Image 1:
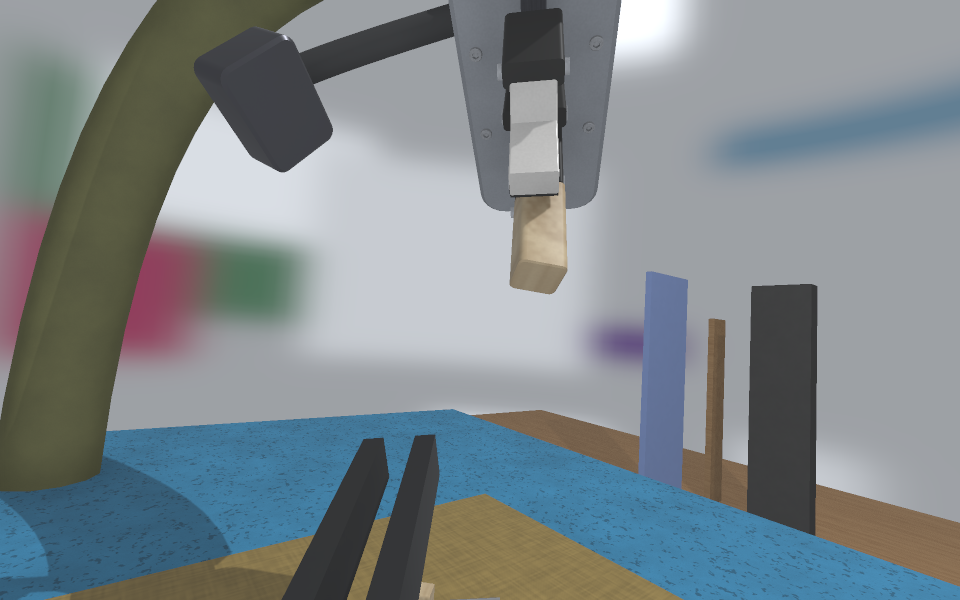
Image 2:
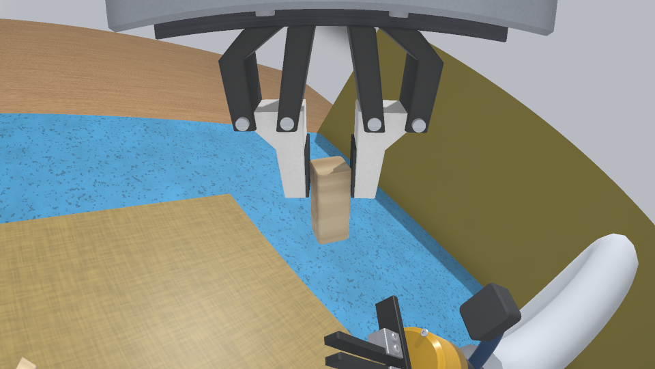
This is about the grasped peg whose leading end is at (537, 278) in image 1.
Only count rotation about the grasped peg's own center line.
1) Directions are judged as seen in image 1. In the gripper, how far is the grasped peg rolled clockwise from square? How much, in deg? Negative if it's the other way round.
17.8

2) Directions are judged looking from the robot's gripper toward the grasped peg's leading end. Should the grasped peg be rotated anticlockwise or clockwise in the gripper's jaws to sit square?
clockwise

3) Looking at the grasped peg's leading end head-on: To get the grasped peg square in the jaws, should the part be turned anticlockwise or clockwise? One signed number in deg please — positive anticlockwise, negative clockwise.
17.8
